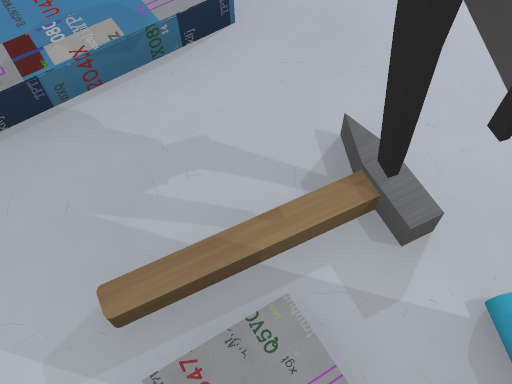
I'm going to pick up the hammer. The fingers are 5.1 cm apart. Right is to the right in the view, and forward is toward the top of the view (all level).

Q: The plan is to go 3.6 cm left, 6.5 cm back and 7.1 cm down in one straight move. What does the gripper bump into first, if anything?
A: The notebook
